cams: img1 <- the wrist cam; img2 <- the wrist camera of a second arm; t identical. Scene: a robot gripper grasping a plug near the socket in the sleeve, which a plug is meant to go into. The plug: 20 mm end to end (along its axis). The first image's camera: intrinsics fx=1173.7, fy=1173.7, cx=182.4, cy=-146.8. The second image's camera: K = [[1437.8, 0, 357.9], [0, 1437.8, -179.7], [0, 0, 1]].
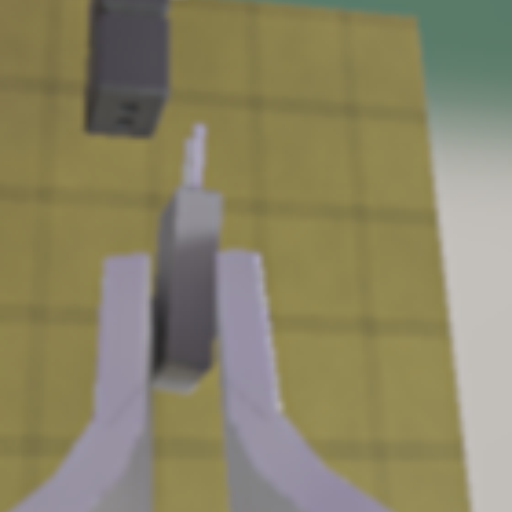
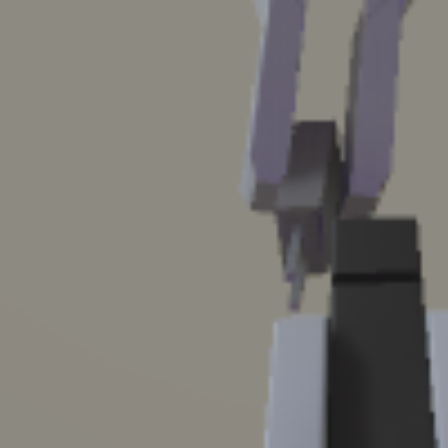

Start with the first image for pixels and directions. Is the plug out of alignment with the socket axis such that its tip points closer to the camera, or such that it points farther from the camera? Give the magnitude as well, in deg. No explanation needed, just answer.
farther, 2°

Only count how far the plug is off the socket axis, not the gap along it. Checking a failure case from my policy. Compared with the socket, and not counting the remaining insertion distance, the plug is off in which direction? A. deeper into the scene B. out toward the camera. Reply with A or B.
A

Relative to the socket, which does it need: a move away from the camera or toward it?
toward

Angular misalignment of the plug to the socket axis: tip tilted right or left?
right

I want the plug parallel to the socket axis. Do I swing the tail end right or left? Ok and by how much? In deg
right, 5°
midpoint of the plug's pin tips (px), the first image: [194, 134]
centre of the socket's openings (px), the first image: [125, 116]
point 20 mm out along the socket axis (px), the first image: [120, 371]
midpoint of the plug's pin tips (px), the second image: [291, 291]
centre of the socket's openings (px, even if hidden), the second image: [376, 267]
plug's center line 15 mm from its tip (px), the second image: [314, 181]
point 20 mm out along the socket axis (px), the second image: [372, 132]
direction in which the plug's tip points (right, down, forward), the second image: [-0.08, 0.30, -0.95]
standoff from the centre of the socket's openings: 0.2 mm
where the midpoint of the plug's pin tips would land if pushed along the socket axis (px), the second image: [291, 293]
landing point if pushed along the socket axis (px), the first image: [194, 132]
